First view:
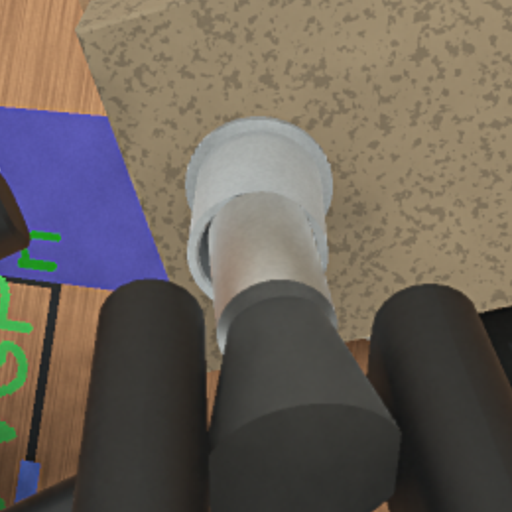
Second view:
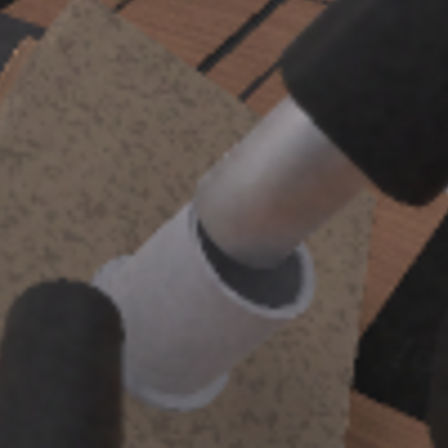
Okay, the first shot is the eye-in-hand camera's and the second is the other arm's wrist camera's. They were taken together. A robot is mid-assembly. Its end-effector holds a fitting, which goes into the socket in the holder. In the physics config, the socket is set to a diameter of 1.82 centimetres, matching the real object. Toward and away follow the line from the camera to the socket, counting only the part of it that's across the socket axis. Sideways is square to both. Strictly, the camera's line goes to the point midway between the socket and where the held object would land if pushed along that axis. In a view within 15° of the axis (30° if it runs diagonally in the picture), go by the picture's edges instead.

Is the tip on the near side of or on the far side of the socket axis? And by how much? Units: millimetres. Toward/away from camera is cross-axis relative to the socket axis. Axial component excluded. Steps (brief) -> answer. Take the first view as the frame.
The first view: tip at (259, 235), socket at (257, 255)
The second view: tip at (237, 223), socket at (253, 248)
Let g be the gap along the axis, d the offset away from the first view's camera, and s the offset to the right in the first view
s ≈ 0.3 mm
In the first view it looks -3.0 mm out along the axis: 0.51 g + 0.86 d = -3.0
In the second view it looks 0.7 mm out along the axis: 0.79 g + 0.06 d + 0.61 s = 0.7
Solving: g = 1.0 mm, d = -4.1 mm
Final answer: Near side, 4.1 mm
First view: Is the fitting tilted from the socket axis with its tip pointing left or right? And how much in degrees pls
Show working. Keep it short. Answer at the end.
Tip at (259, 235)
50 mm back along its center line: (301, 462)
If it were straight, that would be at (255, 460)
The difference has a component of 46.3 px right
At about 9.2 px/mm, that's 46.3 / 9.2 = 5.0 mm
Its back end leans asin(5.0 / 50) = 6° that way, so its tip points left
Final answer: Left, 6°
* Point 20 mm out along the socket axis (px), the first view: (255, 329)
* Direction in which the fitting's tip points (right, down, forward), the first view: [-0.02, -0.39, 0.92]
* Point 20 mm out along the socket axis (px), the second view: (345, 168)
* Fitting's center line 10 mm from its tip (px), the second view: (283, 180)
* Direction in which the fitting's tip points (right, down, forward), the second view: [-0.59, 0.63, 0.51]
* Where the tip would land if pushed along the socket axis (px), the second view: (233, 226)
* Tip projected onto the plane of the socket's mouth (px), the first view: (259, 232)
